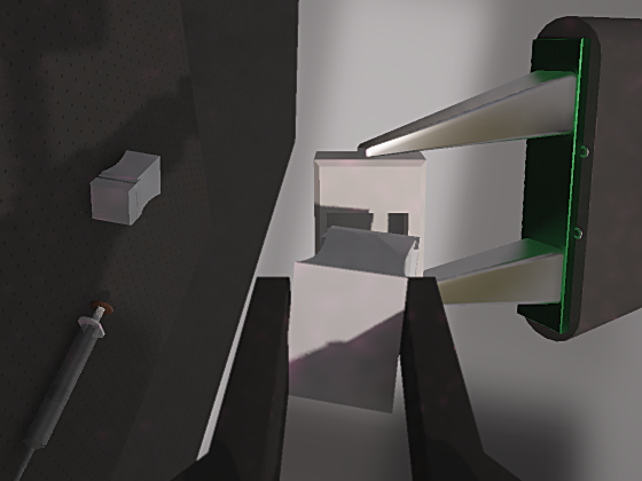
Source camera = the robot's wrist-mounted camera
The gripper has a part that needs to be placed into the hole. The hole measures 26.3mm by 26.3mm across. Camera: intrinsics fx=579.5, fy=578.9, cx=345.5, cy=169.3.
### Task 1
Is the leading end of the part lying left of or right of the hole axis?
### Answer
Right

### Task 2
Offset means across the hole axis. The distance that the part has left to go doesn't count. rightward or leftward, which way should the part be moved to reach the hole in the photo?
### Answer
leftward

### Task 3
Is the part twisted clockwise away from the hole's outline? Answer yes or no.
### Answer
Yes

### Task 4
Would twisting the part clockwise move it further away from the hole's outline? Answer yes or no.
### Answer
Yes

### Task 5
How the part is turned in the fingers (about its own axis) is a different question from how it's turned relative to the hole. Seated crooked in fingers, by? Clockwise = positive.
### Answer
+6°

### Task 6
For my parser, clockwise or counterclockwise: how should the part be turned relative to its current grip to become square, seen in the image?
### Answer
counterclockwise

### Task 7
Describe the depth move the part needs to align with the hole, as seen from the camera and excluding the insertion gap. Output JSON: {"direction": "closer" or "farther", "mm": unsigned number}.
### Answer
{"direction": "closer", "mm": 1.7}

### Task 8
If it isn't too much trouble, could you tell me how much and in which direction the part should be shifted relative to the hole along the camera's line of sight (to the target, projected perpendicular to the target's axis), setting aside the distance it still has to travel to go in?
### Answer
1.7 mm toward the camera

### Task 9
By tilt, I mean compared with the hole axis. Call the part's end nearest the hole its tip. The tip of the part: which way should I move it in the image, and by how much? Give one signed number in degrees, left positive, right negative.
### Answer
9°

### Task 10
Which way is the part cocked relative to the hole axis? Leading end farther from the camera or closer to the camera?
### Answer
Farther

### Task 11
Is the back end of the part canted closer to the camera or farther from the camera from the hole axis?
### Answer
Closer
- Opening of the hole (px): [366, 252]
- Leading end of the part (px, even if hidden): [371, 272]
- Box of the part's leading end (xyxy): [327, 227, 417, 318]
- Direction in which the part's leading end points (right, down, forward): [0.16, -0.10, 0.98]
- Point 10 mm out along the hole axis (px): [367, 263]
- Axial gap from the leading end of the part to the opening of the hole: 13.2 mm
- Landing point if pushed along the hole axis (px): [369, 257]
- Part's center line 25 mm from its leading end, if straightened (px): [376, 309]
